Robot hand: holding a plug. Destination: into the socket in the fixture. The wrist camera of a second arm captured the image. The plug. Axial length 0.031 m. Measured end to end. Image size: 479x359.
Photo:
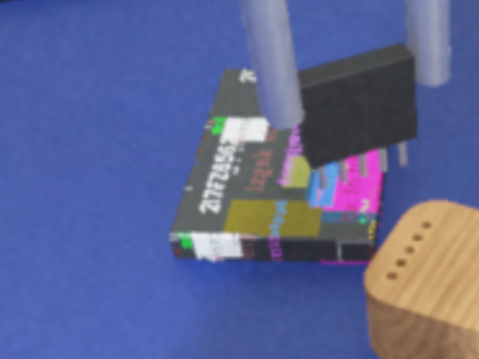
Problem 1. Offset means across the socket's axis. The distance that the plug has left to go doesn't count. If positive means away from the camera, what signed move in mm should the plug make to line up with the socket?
-5.1 mm
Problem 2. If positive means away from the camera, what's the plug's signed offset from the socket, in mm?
+5.1 mm
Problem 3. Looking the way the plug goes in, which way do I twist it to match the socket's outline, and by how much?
Counterclockwise, 41°
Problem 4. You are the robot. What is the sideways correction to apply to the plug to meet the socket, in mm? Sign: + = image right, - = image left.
+9.9 mm
